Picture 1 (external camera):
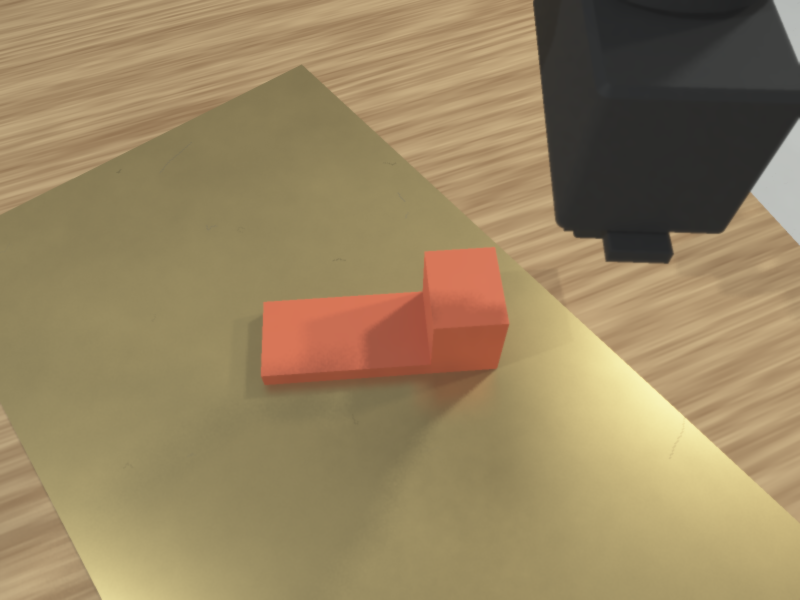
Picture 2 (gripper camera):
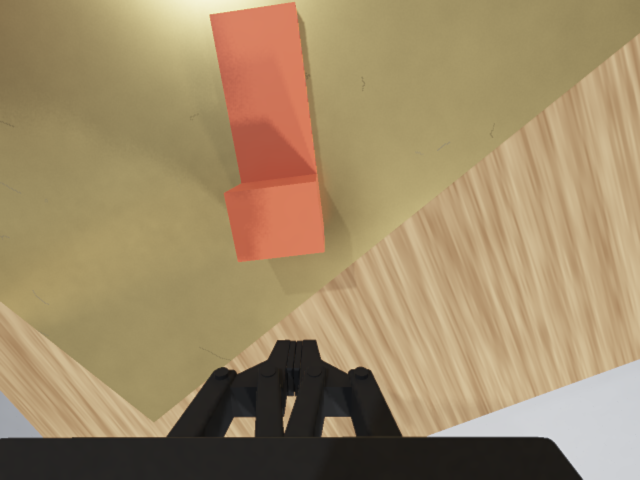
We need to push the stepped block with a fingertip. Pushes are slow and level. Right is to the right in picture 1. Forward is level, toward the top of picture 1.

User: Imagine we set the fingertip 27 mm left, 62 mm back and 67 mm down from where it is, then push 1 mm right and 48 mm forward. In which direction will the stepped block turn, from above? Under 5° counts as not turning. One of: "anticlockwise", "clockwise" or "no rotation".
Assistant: anticlockwise
